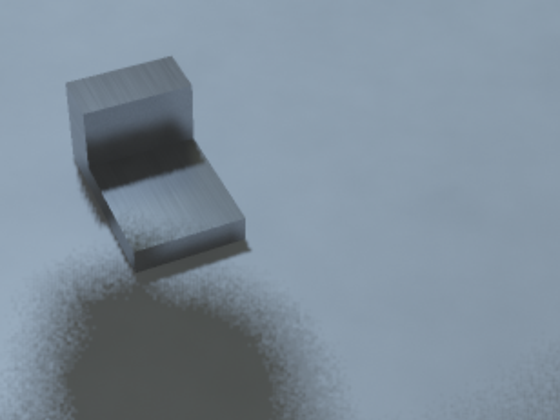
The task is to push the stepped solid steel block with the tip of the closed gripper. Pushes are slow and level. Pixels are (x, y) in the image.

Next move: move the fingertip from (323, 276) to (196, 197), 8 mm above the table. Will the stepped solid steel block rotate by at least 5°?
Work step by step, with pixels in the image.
In the image, it goes mostly left.
The center of mass is at (145, 154). Projected to the push's height, it's at (145, 165).
The push's line passes through the center of mass.
Pushing left, through the center of mass, slides it with almost no turn.
Answer: No
